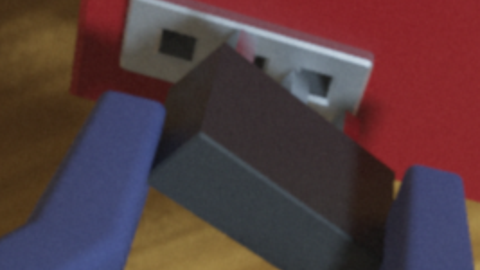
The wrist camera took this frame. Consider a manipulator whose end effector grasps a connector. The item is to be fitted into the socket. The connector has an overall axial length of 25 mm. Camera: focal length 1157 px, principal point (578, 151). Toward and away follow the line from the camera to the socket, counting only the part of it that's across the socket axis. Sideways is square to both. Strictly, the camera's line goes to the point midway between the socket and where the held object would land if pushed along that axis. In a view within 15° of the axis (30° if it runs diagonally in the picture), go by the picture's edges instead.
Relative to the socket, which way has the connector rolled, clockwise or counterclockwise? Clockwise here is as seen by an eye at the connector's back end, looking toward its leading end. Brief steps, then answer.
Across its leading end, its midline runs from (234, 33) to (353, 125)
Matched to the socket, that would run from (217, 60) to (372, 100)
So it's rolled about 29° clockwise
So: clockwise

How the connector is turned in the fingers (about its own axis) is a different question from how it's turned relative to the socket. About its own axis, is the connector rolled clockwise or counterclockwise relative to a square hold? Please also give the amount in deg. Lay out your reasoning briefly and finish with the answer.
Across its leading end, its midline runs from (234, 33) to (353, 125)
Square in the fingers, that would run from (217, 60) to (372, 100)
So it's rolled about 29° clockwise
So: 29° clockwise

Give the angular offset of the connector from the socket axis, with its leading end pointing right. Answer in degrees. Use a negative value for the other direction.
-2

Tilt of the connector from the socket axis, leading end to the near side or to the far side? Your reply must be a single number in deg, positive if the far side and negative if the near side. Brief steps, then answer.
Leading end at (296, 81)
20 mm back along its center line: (275, 194)
If it were straight, that would be at (264, 204)
The difference has a component of 11.6 px to the near side
At about 6.35 px/mm, that's 11.6 / 6.35 = 1.8 mm
Its back end leans asin(1.8 / 20) = 5° that way, so its leading end points to the far side
So: 5

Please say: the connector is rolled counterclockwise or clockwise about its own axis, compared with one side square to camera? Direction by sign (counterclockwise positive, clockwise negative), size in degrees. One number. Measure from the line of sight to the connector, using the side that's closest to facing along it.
-34

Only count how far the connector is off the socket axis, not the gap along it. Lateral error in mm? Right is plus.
5.9 mm

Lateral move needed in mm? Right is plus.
-5.9 mm

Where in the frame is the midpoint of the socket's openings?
(245, 67)

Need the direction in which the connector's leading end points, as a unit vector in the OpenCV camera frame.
[-0.08, -0.64, 0.76]

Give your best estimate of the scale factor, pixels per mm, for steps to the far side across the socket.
6.3

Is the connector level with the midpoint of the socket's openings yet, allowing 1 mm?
yes

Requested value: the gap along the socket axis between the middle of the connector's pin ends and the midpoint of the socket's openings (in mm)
0.4

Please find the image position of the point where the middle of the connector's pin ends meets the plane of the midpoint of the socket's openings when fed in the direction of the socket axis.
(296, 79)
